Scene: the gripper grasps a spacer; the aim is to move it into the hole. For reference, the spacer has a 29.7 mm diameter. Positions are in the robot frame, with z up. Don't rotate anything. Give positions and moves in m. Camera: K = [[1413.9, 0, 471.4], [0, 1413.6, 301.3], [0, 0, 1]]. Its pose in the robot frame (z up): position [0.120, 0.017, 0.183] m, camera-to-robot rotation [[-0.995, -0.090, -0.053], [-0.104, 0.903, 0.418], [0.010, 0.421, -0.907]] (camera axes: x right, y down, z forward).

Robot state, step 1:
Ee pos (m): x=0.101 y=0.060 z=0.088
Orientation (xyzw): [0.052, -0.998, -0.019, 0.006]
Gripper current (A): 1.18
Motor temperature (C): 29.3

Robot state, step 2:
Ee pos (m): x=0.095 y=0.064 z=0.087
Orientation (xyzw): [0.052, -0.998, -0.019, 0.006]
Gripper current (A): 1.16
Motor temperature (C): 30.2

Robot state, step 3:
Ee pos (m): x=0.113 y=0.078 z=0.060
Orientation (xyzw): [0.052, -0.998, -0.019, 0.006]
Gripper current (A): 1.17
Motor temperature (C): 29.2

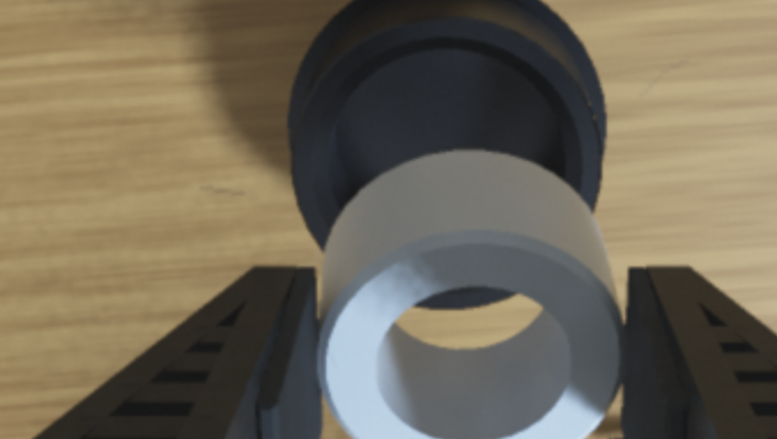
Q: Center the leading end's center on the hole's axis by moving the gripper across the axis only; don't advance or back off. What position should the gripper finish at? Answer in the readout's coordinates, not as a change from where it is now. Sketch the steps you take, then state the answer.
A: Now at x=0.113 y=0.078 z=0.060
Move by x=0.002 y=0.000 z=0.000
x: 0.113 + 0.002 = 0.115
y: 0.078 + 0.000 = 0.078
z: 0.060 + 0.000 = 0.060
Answer: x=0.115 y=0.078 z=0.060
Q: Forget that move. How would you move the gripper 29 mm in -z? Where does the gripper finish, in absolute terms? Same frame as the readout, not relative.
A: x=0.113 y=0.078 z=0.031
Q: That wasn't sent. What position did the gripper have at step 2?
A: x=0.095 y=0.064 z=0.087
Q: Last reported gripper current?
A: 1.17 A
